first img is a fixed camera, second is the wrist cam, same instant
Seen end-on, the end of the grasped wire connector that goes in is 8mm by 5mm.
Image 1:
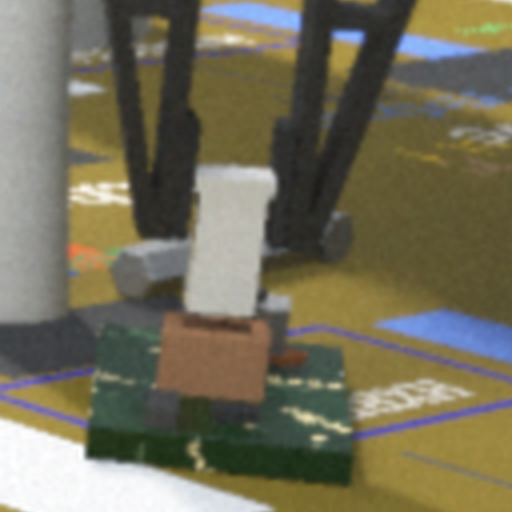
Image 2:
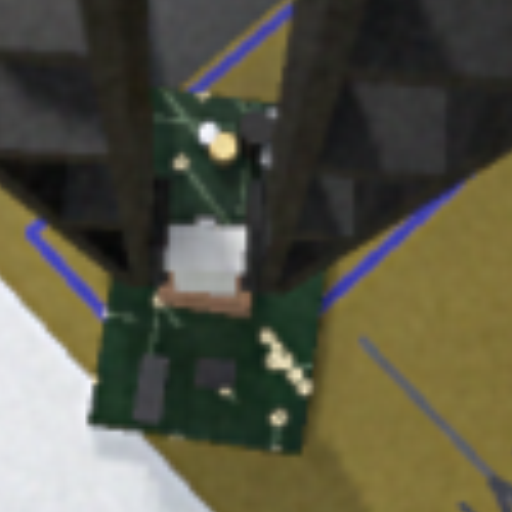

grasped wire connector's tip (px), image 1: [218, 310]
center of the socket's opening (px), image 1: [216, 324]
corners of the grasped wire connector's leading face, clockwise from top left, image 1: [183, 302], [249, 306], [253, 318], [187, 314]
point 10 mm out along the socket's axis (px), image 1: [225, 247]
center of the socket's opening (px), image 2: [209, 263]
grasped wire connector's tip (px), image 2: [206, 275]
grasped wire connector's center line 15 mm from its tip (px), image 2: [206, 252]
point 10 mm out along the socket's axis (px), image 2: [210, 244]
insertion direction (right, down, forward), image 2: [-0.01, 0.18, 0.98]
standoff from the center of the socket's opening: 2.4 mm
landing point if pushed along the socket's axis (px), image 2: [206, 279]
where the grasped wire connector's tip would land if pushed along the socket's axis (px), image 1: [216, 329]
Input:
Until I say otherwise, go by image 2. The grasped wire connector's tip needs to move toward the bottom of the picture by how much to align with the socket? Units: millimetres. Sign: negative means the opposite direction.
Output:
-2.3
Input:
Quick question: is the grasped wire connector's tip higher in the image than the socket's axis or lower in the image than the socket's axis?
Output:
lower
